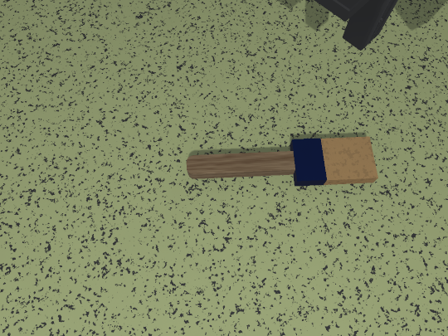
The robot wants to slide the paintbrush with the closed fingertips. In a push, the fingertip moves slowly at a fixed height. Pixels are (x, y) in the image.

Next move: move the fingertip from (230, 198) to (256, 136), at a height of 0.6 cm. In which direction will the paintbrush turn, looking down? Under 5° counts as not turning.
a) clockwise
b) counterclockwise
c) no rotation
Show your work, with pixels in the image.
In the image, it goes mostly up.
The center of mass is at (295, 162).
The push's line passes left of the center of mass.
Pushing up, left of the center of mass, turns it clockwise.
Answer: a
